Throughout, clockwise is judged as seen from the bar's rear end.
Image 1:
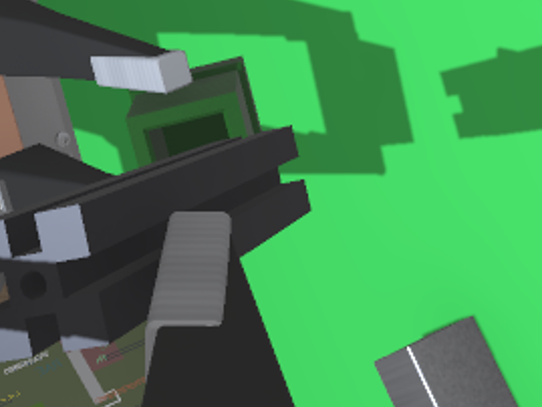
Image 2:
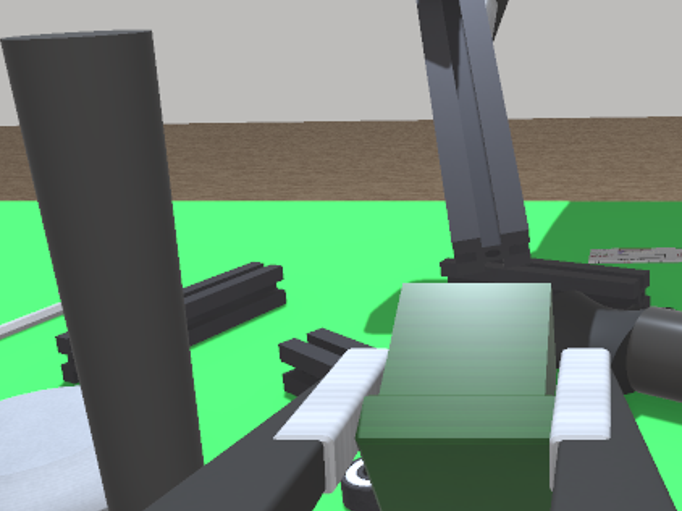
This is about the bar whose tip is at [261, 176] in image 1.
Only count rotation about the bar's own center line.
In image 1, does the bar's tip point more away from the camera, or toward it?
Away
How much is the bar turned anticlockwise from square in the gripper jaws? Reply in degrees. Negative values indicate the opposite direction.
14
